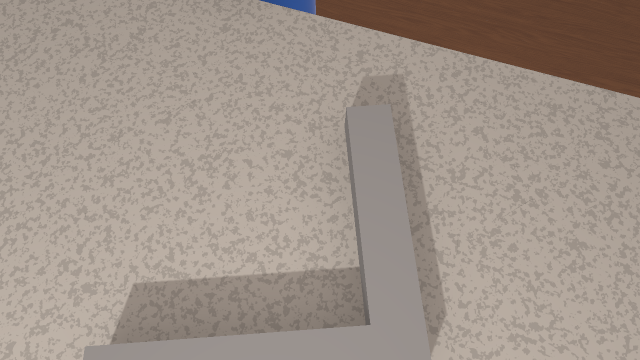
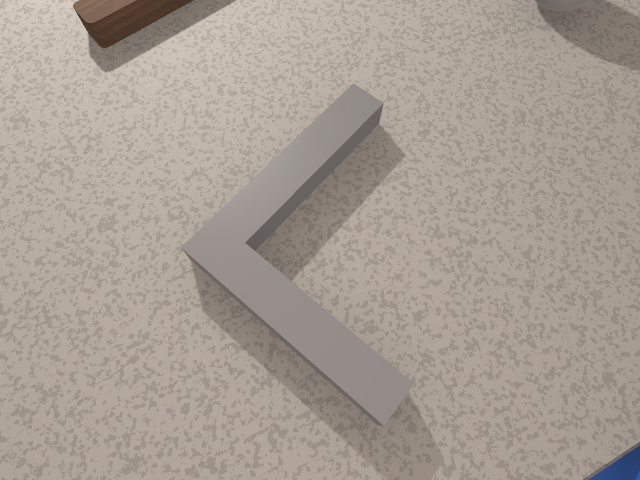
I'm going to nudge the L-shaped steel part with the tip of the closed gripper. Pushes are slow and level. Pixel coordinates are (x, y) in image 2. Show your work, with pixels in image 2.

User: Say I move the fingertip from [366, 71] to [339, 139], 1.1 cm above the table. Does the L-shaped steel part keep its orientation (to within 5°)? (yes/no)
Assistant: Center of mass: [298, 238]
Looking along the push, its line passes 0.2 cm left of the center of mass.
That leaves almost no lever to turn it.
Answer: yes
